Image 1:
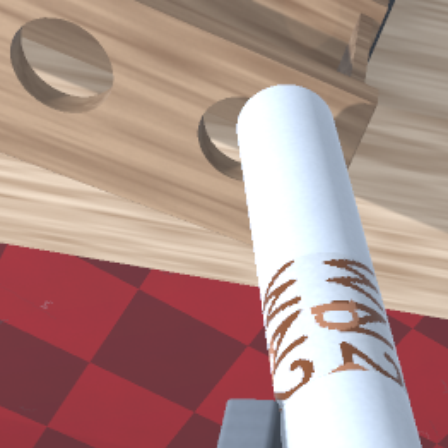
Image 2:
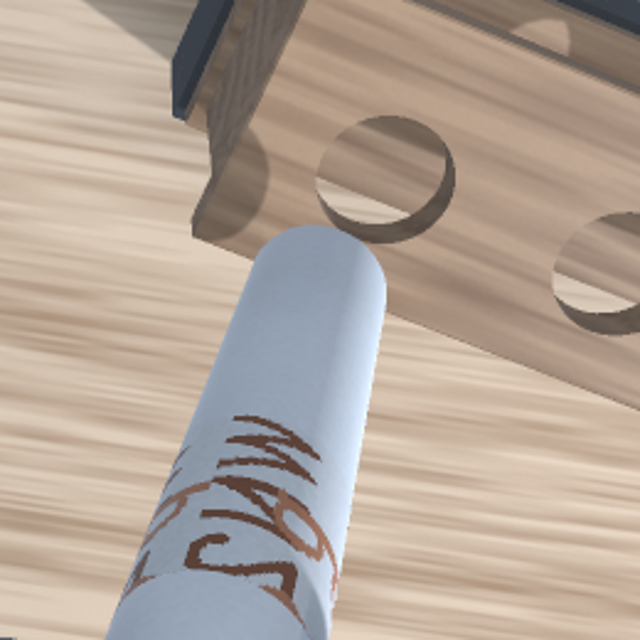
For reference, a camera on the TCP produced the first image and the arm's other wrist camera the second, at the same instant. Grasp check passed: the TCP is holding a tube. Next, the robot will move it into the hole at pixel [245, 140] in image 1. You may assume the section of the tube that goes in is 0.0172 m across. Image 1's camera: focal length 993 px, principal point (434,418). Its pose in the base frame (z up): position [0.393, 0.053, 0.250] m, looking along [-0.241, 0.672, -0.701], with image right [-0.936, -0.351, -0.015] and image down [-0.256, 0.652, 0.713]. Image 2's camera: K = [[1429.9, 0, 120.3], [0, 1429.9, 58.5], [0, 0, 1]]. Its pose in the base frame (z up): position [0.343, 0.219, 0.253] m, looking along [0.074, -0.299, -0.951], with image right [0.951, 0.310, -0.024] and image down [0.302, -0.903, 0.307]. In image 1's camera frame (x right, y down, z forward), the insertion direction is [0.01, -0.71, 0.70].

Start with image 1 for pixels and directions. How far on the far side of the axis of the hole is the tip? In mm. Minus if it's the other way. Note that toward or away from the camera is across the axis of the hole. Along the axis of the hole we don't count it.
-12.1
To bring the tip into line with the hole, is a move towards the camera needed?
No
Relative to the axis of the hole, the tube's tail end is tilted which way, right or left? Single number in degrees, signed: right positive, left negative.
13
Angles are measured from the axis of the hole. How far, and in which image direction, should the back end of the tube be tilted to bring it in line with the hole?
13° to the left
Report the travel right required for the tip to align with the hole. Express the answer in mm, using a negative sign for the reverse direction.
-6.3
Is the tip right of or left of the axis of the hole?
Right
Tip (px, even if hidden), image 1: (285,126)
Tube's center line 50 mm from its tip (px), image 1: (323,310)
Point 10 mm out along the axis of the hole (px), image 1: (237,169)
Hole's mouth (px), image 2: (385,180)
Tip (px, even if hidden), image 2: (318,285)
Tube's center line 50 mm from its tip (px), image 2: (255,510)
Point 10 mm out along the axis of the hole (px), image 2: (397,211)
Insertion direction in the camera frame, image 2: [0.02, -0.31, 0.95]
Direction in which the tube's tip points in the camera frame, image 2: [0.25, -0.27, 0.93]
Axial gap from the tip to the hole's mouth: 11.1 mm
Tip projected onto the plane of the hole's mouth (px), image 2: (309,247)
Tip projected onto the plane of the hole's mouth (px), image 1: (292,96)
